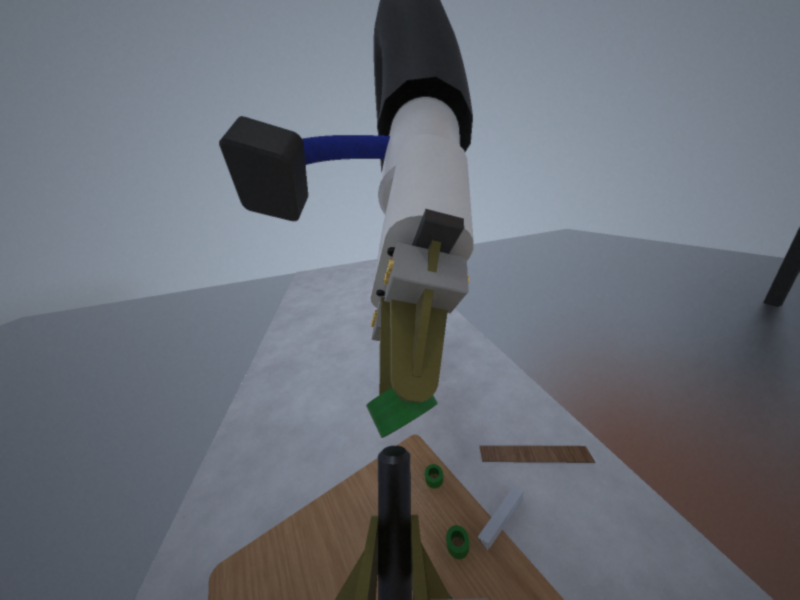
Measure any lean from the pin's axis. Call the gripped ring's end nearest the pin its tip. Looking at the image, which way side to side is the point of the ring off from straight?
Right
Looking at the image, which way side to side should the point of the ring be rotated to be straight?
Left
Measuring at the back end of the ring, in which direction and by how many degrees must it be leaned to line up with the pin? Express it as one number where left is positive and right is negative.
-28°
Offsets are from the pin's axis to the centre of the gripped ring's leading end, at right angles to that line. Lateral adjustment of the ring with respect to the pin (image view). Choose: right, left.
Left
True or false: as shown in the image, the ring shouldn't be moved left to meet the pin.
False
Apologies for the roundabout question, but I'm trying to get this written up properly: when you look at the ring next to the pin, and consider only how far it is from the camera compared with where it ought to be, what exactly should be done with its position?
Move it closer to the camera
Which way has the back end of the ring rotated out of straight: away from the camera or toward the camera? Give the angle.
Away from the camera, 18°
